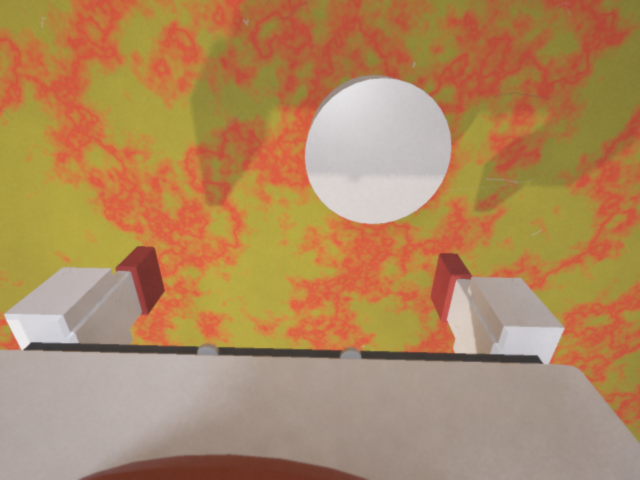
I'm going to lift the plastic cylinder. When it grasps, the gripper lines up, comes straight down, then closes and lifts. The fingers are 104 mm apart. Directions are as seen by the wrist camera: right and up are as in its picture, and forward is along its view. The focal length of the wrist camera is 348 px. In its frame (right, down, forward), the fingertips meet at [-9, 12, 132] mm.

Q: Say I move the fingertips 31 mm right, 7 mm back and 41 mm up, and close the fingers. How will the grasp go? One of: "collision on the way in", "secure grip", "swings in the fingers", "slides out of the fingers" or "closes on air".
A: secure grip
